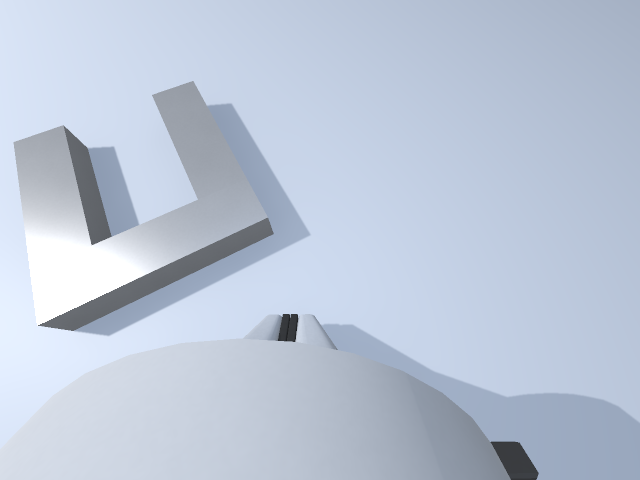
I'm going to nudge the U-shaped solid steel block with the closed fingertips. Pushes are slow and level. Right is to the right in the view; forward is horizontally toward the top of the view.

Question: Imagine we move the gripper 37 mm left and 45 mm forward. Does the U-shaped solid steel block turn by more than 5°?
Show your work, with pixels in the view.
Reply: The push goes from [291, 330] to [205, 214].
In the view, it goes mostly up.
The center of mass is at [145, 198].
The push's line passes right of the center of mass.
Pushing up, right of the center of mass, turns it counterclockwise.
Answer: Yes

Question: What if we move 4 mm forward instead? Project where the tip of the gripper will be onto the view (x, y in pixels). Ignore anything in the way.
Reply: [291, 319]
